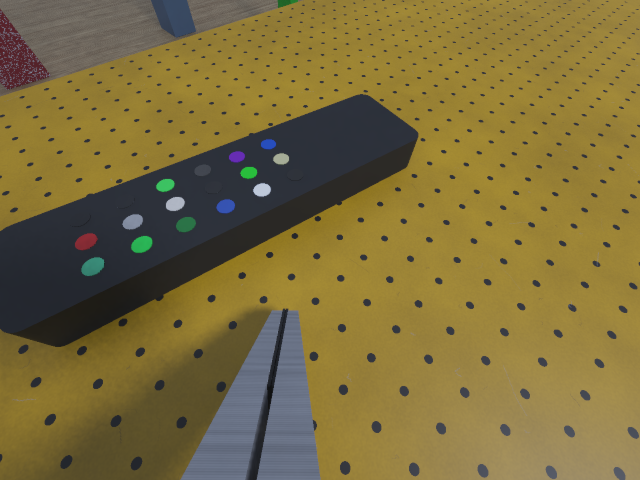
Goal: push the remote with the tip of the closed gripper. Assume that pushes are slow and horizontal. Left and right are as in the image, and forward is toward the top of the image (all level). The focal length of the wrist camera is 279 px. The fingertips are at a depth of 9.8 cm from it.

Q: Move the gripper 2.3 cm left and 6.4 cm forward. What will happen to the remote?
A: It slides along with almost no turn.
